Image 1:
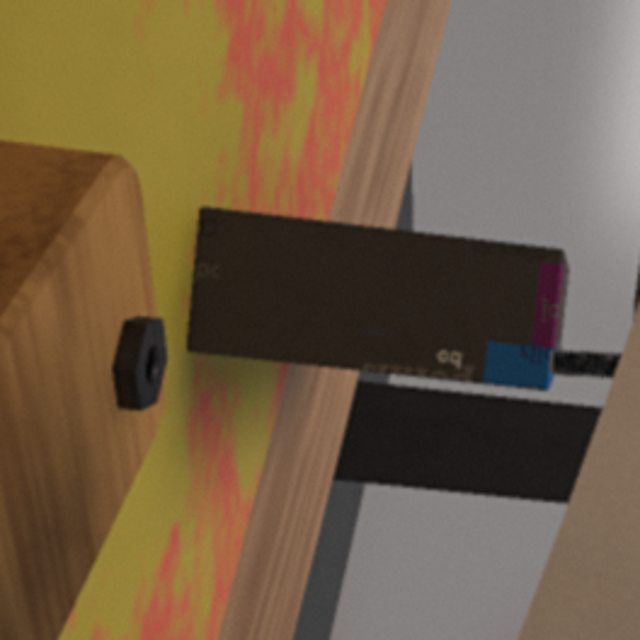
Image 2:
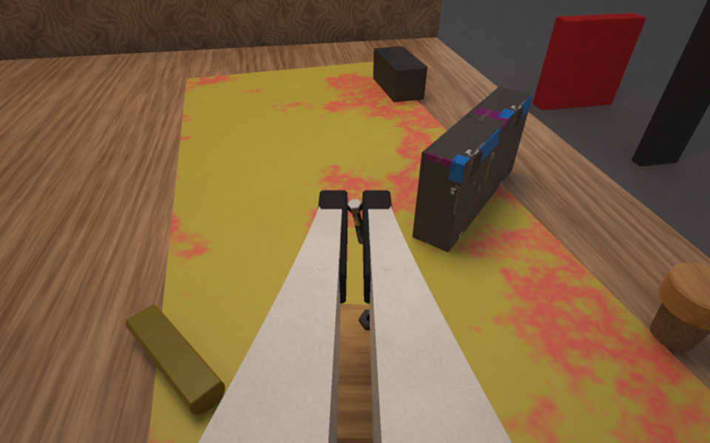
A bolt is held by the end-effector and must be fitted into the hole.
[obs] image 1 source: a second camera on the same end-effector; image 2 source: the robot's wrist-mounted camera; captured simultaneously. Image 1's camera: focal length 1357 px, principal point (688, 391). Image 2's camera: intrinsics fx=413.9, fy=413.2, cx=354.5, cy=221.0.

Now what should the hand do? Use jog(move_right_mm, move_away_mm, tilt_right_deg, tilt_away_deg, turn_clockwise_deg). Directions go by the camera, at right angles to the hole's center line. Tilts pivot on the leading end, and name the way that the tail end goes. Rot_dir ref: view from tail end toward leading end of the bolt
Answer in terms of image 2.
jog(4.5, -2.2, 8, 7, 0)
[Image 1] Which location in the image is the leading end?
(553, 362)
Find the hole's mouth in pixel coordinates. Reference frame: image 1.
(152, 364)
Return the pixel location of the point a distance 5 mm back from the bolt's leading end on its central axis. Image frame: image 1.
(599, 364)
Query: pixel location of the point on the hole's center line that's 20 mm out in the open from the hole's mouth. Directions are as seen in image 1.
(344, 385)
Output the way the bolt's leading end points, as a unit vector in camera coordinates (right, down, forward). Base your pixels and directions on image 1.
[-0.99, -0.06, 0.09]
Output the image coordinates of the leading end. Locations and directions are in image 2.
(362, 241)
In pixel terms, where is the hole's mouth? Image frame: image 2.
(371, 317)
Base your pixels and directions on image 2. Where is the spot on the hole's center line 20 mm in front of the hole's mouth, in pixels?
(372, 286)
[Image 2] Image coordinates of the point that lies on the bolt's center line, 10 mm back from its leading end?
(358, 223)
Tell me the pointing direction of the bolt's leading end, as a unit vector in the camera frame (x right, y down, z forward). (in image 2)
[0.15, 0.70, 0.70]
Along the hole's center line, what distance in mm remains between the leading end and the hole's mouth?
41.6 mm
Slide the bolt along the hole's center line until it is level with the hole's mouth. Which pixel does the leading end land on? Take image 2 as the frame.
(361, 313)
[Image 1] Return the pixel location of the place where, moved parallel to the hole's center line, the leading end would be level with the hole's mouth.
(155, 317)
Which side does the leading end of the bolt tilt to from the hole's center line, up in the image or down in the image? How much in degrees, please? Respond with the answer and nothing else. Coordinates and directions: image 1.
3° down
